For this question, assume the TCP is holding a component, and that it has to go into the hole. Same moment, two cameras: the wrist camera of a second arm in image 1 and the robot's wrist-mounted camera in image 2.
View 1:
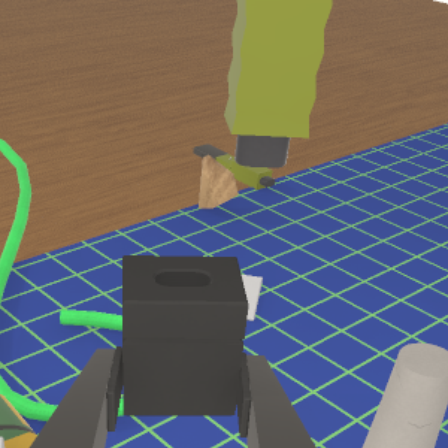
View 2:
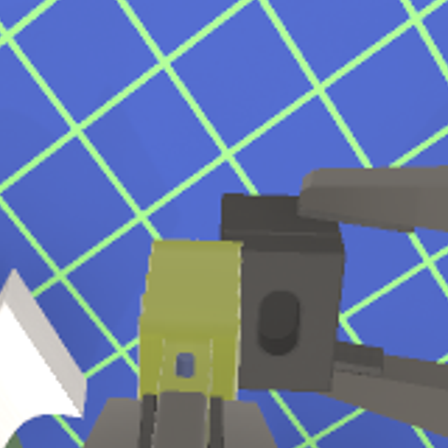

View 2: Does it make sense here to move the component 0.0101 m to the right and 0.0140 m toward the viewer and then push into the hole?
No. That move goes the wrong way. Move the component 0.0101 m to the right and 0.0140 m away from the viewer. Then push it straight in.
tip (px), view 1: [260, 162]
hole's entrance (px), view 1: [183, 277]
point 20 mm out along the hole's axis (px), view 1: [189, 154]
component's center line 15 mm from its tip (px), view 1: [273, 61]
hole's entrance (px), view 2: [279, 325]
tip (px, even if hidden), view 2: [196, 273]
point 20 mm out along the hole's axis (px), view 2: [287, 392]
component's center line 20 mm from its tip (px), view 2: [191, 340]
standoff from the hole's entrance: 0.0148 m
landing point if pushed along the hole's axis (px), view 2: [197, 230]
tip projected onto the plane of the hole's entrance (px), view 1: [250, 246]
